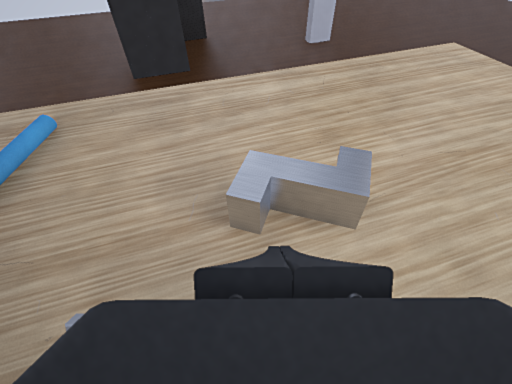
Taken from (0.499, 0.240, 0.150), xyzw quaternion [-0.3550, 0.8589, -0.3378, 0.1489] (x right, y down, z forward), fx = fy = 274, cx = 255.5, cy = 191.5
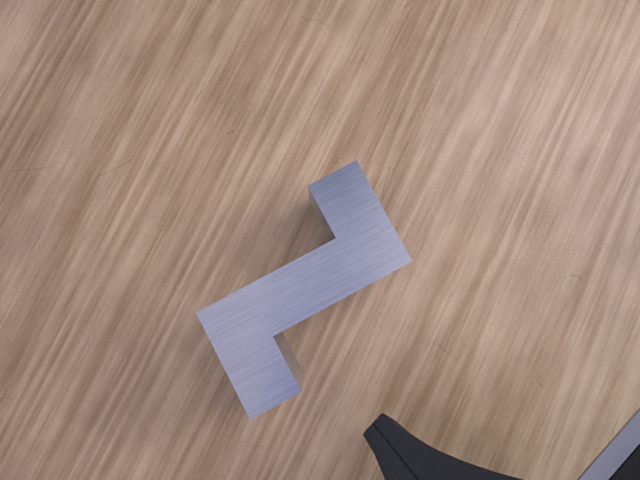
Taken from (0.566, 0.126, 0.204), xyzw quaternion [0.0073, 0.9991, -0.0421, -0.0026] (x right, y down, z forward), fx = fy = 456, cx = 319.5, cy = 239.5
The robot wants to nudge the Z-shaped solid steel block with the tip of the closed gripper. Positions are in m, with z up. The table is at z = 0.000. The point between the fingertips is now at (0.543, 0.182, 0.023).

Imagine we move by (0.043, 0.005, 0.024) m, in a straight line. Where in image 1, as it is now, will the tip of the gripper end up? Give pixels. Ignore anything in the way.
(213, 189)

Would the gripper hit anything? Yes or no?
No
